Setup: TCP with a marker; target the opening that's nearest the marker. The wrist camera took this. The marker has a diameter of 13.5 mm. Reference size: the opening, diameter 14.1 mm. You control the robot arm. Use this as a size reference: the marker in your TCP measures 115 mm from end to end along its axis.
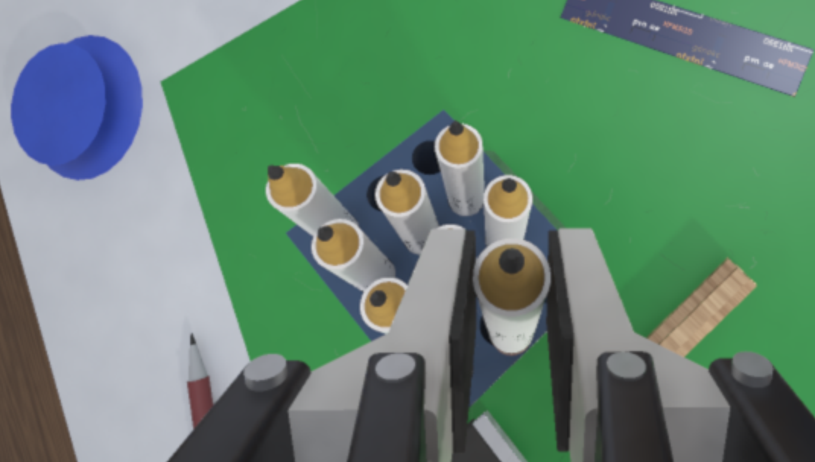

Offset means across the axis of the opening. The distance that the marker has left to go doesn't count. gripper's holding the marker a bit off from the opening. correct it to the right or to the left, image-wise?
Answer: to the left

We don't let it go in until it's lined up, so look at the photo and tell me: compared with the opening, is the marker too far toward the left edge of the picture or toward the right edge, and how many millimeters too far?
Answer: Toward the right edge, 4 mm

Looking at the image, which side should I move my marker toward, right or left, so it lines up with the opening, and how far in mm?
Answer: Left, 4 mm

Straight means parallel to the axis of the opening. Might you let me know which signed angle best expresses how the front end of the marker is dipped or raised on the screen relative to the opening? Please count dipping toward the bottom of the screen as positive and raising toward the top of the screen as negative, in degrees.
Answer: +2°

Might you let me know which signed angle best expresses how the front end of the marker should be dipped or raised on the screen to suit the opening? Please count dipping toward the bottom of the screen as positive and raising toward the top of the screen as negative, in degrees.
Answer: -2°

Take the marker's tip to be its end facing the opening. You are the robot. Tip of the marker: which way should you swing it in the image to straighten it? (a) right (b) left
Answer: b

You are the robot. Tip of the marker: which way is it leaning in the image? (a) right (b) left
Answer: a

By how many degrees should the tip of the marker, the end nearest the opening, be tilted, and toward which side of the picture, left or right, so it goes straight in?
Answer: 2° to the left

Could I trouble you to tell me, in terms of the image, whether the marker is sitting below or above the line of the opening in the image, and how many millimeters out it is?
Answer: Below, 4 mm
